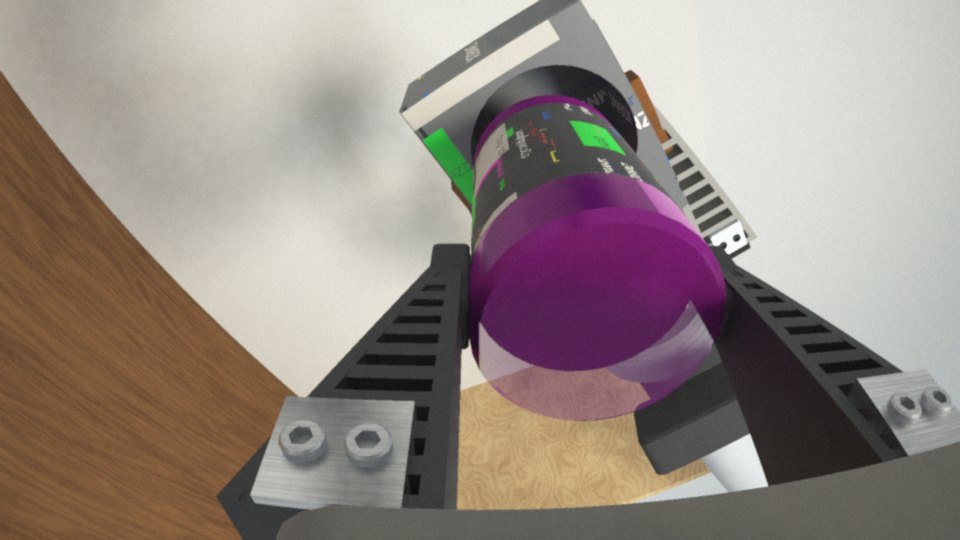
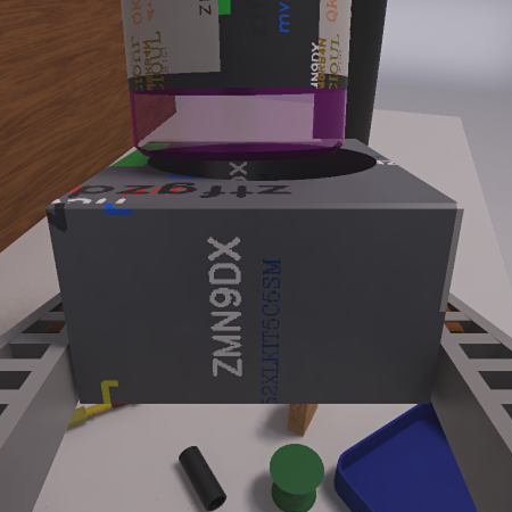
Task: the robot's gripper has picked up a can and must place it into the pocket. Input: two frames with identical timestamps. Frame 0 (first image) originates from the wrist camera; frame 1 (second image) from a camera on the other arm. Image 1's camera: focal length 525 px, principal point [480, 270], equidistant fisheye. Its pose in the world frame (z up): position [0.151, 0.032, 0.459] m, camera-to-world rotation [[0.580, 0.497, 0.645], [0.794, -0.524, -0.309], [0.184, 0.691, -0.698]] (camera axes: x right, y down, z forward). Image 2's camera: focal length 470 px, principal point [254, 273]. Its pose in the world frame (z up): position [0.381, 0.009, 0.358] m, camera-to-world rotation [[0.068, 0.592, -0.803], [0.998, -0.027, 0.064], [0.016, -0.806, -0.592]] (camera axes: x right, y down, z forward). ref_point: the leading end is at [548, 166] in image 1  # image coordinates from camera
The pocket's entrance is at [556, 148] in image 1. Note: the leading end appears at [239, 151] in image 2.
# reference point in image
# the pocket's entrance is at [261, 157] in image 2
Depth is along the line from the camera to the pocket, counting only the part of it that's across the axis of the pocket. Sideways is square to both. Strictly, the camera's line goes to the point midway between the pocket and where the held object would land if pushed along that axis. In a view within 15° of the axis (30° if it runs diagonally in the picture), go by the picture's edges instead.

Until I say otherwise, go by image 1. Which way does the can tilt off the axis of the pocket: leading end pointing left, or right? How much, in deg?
Right, 1 degree
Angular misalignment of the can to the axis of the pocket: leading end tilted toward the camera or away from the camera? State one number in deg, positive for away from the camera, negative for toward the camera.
4
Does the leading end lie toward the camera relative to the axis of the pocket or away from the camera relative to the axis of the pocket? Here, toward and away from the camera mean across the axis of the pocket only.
Away
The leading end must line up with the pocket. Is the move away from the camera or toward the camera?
Toward
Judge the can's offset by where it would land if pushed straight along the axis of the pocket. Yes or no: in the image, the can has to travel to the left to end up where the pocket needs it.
No
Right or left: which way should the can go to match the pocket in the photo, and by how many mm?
Right, 5.2 mm
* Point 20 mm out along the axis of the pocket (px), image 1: [567, 170]
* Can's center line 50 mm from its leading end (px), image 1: [570, 230]
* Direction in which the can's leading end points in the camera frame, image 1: [0.00, -0.52, 0.86]
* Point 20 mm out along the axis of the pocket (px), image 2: [262, 77]
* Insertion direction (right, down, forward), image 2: [0.00, 0.92, 0.39]
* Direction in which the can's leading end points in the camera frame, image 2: [0.01, 0.94, 0.33]
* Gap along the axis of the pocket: 0.22 cm
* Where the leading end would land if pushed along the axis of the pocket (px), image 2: [239, 159]
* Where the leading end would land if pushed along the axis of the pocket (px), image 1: [547, 164]
